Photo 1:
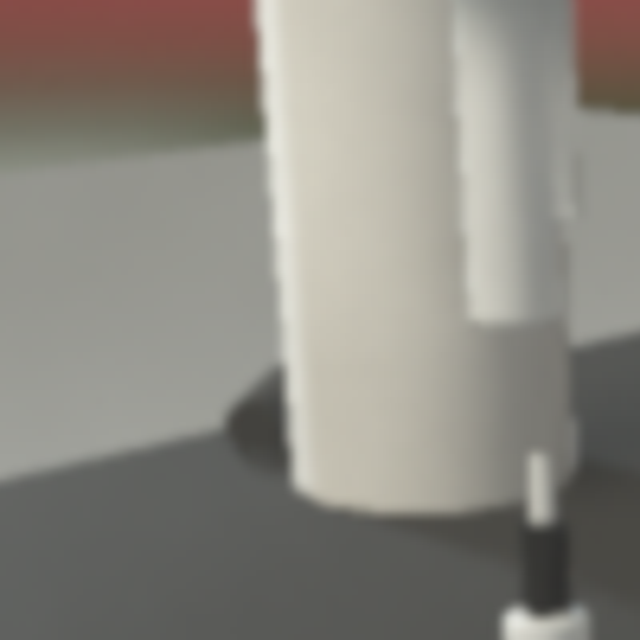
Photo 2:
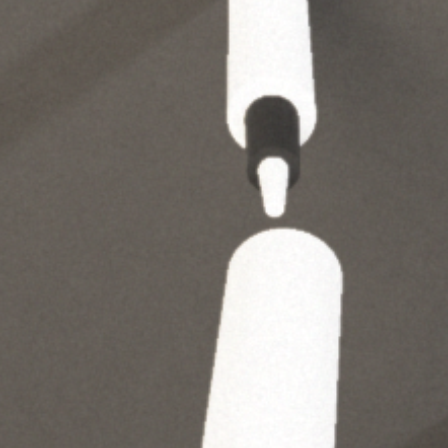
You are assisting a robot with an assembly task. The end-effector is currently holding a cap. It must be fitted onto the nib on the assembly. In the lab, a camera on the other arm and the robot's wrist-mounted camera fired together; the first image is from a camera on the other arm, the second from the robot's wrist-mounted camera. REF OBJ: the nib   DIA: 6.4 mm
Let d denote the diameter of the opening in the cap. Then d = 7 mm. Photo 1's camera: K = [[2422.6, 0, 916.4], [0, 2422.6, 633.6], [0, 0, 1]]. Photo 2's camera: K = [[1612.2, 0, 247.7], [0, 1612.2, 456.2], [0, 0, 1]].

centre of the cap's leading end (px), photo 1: (516, 318)
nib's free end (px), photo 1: (540, 454)
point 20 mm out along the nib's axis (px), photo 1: (532, 285)
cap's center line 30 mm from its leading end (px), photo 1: (504, 56)
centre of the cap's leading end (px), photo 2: (284, 276)
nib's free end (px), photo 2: (274, 208)
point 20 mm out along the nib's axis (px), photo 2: (278, 317)
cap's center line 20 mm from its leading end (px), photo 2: (272, 405)
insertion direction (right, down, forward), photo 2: [0.00, -0.63, 0.77]
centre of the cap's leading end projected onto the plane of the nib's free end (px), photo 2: (281, 190)
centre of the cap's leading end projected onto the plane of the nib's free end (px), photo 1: (523, 453)
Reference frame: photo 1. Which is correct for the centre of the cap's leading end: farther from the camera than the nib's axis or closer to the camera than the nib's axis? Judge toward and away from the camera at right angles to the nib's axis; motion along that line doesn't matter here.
farther
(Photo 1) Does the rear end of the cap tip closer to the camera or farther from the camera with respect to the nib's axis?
closer
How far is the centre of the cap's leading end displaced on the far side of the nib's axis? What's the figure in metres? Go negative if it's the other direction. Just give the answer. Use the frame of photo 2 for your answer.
-0.0021
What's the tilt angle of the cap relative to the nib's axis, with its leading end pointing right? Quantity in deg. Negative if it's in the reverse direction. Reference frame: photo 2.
4
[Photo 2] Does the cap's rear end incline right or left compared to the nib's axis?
left
